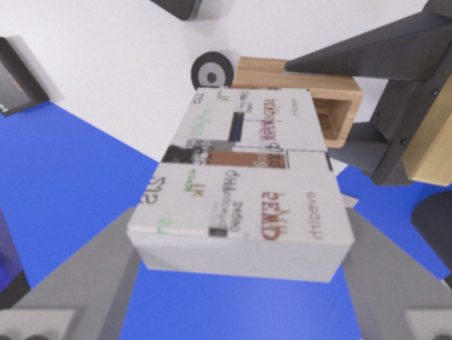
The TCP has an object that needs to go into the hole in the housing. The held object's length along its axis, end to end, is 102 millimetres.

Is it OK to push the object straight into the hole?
Not yet. Twist the object 3° clockwise, as seen from its back end. Shift the object 23 mm right and 11 mm away from the camera. Then guide it straight in.

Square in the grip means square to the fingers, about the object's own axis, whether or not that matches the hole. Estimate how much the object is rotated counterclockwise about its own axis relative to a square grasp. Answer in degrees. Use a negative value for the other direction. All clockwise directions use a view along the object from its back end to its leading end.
0

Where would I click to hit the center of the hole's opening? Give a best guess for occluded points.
(291, 117)

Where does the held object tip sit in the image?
(252, 106)

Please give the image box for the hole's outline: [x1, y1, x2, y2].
[238, 91, 352, 140]

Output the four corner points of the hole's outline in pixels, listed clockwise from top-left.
(240, 91), (352, 100), (336, 140), (238, 132)

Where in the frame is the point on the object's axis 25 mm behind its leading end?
(250, 127)

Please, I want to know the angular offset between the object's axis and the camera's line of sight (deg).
25

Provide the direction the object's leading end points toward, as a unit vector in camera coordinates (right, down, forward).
[0.08, -0.72, 0.69]

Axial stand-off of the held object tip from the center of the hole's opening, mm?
3 mm

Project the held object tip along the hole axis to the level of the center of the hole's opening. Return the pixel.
(253, 103)
